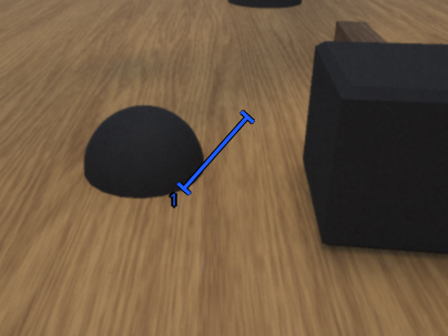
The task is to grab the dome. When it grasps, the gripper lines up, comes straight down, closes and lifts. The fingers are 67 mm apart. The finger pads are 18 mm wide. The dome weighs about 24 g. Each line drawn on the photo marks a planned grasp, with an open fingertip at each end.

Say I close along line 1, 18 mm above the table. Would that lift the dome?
No
